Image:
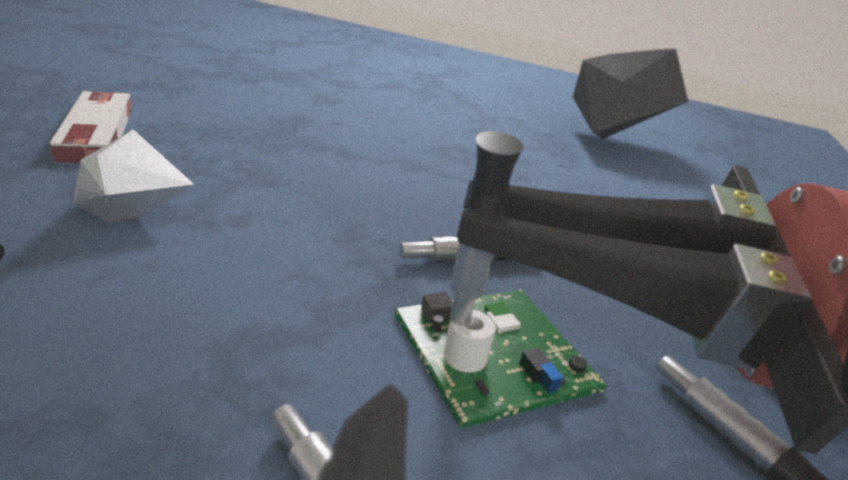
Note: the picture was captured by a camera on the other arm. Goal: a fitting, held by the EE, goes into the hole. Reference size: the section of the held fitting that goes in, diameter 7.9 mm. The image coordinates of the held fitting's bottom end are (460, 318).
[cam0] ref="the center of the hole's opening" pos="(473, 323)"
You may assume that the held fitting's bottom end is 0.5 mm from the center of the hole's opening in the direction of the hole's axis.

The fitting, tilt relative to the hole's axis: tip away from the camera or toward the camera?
away
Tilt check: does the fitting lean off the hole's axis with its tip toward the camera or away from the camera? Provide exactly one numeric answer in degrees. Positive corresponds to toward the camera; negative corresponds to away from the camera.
-6
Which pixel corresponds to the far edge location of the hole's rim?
(474, 316)
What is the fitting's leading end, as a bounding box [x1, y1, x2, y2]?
[449, 311, 471, 326]
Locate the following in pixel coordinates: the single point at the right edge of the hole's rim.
(484, 325)
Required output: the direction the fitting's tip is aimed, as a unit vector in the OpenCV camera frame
[-0.12, 0.79, 0.60]
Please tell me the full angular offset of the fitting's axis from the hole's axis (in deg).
6
